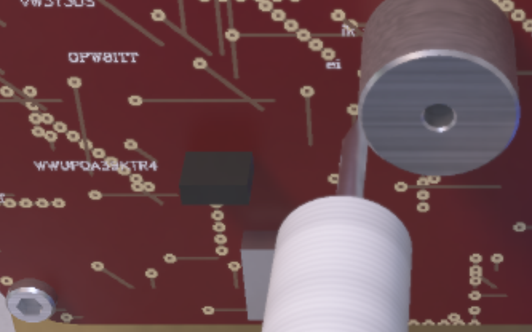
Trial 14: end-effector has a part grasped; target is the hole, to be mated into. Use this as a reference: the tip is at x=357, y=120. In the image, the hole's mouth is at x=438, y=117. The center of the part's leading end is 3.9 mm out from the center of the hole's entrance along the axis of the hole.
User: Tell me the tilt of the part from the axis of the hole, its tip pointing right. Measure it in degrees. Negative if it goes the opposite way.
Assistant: 1

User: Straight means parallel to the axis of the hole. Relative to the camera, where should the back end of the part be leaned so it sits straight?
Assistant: Away from the camera

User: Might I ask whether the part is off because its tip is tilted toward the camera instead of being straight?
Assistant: No

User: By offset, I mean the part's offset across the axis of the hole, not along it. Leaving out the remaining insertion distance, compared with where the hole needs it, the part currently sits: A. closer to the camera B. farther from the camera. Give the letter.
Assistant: A

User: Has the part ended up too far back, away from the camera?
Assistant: No

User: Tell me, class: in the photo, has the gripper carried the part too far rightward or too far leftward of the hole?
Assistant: It has carried it too far leftward.

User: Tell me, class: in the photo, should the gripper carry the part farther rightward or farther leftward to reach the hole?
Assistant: It should carry it farther rightward.
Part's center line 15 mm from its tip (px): x=345, y=231
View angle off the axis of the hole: 39°
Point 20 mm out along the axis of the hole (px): x=440, y=269
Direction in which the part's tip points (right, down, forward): [0.02, -0.56, 0.83]
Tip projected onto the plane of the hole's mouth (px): x=359, y=94
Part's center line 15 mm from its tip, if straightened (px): x=350, y=235
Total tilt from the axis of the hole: 2°
